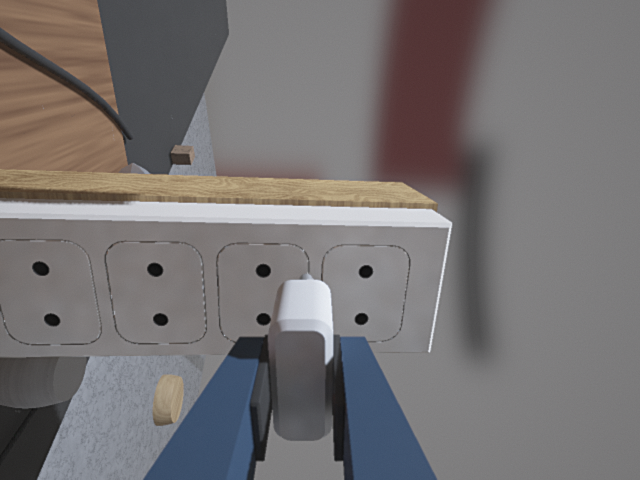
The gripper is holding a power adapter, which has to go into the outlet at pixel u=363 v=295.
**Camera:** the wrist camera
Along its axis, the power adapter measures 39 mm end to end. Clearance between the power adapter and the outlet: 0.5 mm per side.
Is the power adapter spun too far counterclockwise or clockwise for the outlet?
Counterclockwise
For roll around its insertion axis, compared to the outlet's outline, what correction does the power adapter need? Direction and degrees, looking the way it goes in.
Clockwise 3°
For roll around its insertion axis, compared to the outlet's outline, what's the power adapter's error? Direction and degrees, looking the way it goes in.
Counterclockwise 3°
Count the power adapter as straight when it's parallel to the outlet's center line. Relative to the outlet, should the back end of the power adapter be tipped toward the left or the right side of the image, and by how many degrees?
Toward the right side, 5 degrees
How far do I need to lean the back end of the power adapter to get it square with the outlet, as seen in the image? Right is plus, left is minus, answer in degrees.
5°
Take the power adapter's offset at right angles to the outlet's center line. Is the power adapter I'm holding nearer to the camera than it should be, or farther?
It's nearer than it should be.
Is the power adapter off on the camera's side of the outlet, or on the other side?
the camera's side
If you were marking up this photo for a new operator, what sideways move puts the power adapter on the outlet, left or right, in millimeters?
Right, 20 mm
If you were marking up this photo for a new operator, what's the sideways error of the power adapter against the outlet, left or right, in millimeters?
Left, 20 mm
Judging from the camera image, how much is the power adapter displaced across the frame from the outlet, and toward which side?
20 mm toward the left
